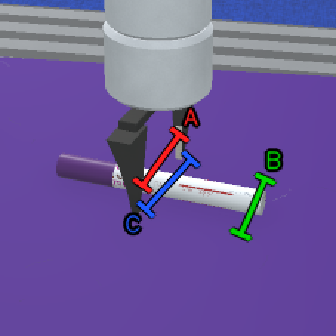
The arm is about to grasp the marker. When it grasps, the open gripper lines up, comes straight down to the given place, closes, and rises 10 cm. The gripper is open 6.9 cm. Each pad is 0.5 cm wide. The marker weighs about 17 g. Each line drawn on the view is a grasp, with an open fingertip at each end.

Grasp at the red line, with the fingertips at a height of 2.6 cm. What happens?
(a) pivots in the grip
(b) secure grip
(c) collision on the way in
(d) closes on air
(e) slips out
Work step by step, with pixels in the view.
Open fingertips: (142, 185) and (179, 134)
Way in: clear.
Between the pads: nothing. They close 1.0 cm short of it.
Answer: d
